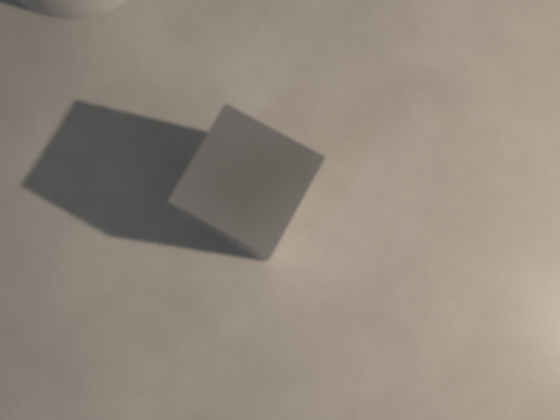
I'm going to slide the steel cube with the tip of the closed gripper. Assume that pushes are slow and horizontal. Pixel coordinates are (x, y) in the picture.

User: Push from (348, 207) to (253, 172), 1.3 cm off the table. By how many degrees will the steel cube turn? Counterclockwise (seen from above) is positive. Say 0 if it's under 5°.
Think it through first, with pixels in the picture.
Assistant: In the picture, it goes mostly left.
The center of mass is at (247, 189).
The push's line passes above the center of mass.
Pushing left, above the center of mass, turns it counterclockwise.
Answer: 43
